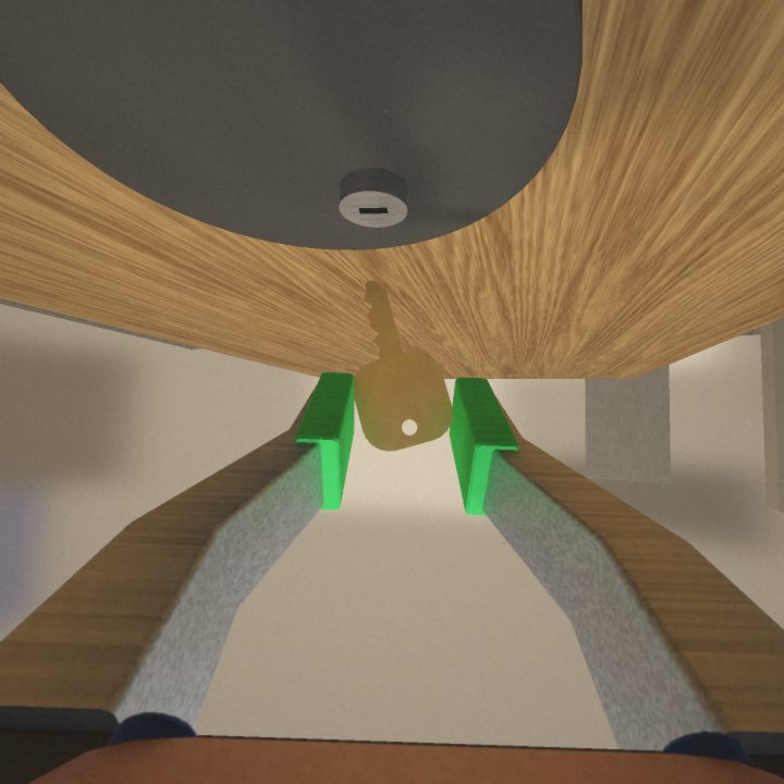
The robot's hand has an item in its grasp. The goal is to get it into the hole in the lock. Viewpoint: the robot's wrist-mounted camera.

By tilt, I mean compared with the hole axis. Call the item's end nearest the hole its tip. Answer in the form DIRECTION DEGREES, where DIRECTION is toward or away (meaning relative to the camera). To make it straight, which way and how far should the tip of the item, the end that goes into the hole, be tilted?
toward 3

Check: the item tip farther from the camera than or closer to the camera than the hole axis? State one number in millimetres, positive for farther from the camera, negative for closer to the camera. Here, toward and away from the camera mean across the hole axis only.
0.0

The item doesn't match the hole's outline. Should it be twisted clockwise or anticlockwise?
anticlockwise

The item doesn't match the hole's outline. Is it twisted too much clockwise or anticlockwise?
clockwise
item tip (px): (369, 282)
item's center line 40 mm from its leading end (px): (410, 430)
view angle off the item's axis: 69°
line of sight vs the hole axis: 61°
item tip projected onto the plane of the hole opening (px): (372, 210)
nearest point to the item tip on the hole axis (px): (370, 282)
